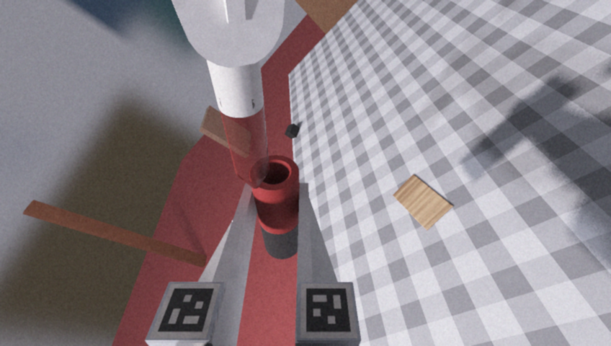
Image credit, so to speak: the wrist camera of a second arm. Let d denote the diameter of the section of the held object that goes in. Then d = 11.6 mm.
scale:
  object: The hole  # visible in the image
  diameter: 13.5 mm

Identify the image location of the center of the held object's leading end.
(255, 185)
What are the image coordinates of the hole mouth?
(274, 171)
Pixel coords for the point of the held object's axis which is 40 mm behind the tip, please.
(239, 93)
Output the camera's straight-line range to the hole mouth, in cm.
11.9 cm
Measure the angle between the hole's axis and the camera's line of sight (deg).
44°
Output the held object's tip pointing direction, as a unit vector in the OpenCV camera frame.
[-0.04, 0.62, 0.78]
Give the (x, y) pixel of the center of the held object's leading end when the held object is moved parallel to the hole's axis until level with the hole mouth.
(258, 202)
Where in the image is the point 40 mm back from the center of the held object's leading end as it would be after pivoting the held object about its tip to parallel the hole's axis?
(234, 86)
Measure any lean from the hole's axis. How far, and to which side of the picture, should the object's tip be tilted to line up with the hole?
2° to the right
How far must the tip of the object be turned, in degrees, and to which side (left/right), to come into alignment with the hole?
2 degrees, right
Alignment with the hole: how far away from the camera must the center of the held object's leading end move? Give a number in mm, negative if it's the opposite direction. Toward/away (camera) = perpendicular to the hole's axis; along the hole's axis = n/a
15.1
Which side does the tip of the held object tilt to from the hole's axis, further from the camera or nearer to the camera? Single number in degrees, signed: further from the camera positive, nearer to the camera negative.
5
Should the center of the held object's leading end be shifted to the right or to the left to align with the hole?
right
